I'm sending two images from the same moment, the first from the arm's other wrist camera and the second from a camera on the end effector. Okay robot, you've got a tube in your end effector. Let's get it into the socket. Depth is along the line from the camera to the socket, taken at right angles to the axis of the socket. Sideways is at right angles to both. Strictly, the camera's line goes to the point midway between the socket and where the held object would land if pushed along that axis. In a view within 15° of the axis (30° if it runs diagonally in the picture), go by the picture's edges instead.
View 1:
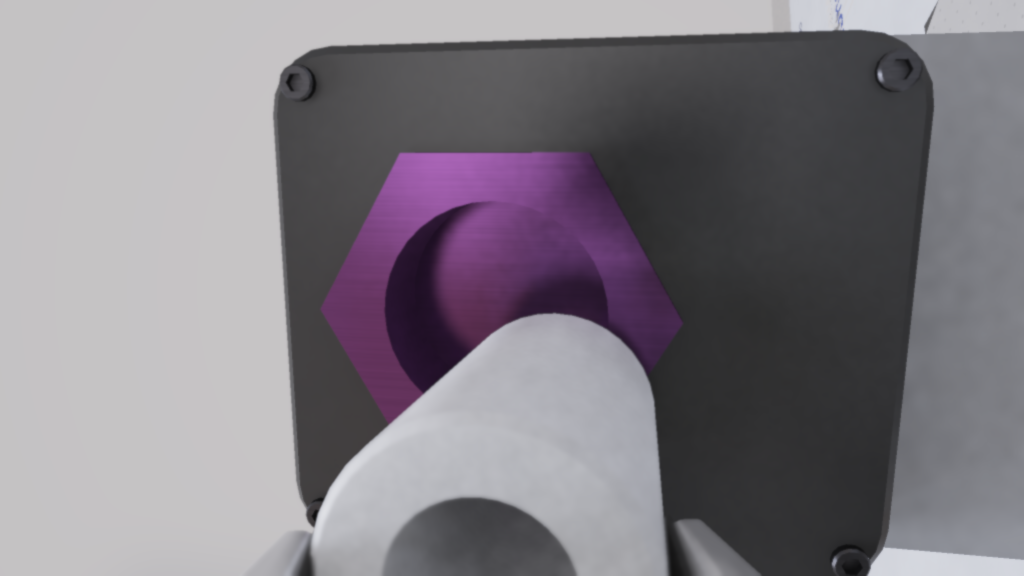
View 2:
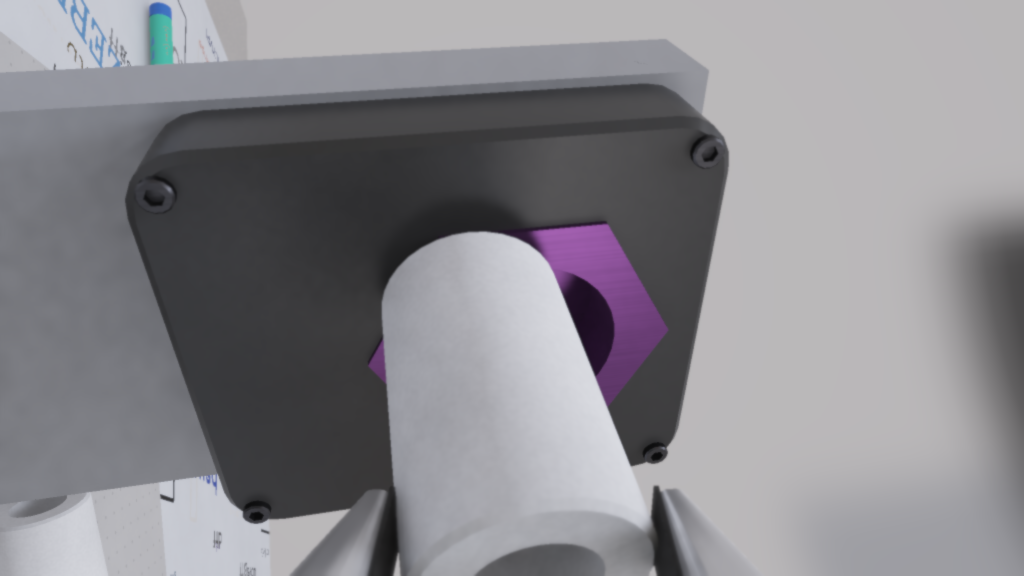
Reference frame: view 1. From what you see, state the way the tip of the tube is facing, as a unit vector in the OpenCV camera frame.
[0.18, -0.12, 0.98]
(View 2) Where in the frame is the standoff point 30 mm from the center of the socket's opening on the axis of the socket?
(564, 475)
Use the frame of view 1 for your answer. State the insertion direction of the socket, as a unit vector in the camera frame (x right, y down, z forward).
[0.18, -0.18, 0.97]
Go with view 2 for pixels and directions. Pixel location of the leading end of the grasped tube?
(471, 306)
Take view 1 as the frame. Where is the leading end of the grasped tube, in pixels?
(553, 411)
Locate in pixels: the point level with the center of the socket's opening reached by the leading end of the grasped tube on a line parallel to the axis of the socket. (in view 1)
(556, 402)
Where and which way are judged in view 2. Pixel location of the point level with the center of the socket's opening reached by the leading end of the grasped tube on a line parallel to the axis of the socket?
(468, 293)
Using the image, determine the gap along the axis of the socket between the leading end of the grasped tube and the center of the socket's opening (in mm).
4 mm
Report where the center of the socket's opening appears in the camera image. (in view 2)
(523, 347)
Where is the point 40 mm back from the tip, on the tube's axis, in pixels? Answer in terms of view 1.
(501, 541)
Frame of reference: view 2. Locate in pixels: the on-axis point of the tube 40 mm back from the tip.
(519, 516)
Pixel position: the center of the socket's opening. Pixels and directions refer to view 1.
(493, 315)
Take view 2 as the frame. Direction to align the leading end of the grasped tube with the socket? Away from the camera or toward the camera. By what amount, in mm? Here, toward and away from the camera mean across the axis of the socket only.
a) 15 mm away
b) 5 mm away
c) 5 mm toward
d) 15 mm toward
a
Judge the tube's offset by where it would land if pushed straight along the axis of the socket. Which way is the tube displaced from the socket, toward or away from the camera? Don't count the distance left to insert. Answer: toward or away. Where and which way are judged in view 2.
toward
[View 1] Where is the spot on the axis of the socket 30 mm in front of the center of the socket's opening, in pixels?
(437, 377)
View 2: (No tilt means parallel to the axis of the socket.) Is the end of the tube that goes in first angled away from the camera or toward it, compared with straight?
toward
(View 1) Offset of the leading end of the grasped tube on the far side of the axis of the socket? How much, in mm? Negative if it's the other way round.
7
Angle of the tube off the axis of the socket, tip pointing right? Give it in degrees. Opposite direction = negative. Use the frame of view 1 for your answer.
2
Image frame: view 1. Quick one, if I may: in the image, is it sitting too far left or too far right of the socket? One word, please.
right
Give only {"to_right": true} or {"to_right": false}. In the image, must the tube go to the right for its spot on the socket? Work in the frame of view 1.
{"to_right": false}
